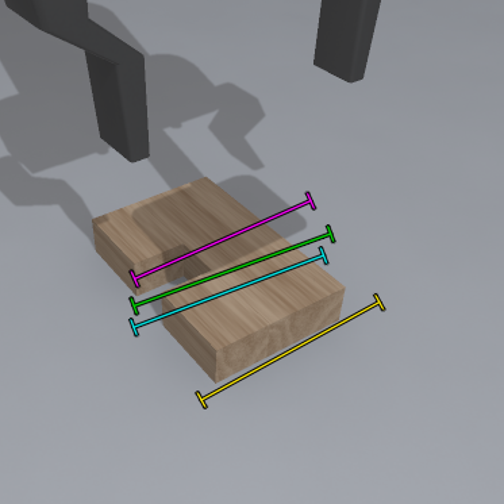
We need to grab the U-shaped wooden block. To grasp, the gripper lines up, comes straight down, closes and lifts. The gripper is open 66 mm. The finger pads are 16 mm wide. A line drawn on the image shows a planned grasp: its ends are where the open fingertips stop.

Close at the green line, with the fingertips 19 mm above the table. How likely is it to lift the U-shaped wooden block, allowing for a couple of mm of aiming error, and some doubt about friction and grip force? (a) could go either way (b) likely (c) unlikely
c
